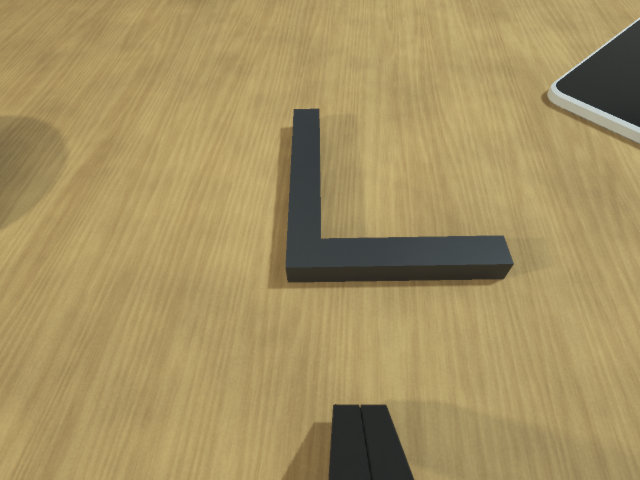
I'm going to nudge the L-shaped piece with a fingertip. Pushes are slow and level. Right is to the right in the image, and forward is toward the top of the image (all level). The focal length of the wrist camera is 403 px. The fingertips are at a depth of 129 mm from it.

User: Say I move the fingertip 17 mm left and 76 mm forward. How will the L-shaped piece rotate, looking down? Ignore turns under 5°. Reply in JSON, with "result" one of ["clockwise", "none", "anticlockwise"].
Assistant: {"result": "clockwise"}

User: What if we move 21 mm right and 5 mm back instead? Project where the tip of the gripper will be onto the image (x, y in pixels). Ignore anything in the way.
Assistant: (426, 439)

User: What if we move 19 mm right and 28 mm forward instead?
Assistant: (407, 340)

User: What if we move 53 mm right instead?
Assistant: (527, 422)

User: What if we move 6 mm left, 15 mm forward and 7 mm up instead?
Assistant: (340, 368)
